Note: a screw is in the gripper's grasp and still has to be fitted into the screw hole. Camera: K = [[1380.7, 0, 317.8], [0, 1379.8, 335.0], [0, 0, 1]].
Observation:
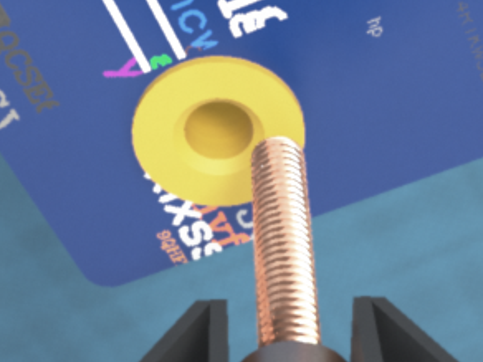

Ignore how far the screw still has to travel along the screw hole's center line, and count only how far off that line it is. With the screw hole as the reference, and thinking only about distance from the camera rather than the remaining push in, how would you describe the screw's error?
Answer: Further from the camera than the target
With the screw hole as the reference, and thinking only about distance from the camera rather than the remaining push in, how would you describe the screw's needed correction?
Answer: Closer to the camera
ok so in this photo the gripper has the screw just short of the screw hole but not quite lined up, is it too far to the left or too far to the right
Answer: too far to the right
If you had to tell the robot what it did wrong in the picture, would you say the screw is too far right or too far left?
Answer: I'd say it's too far right.
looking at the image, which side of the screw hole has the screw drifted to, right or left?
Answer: right
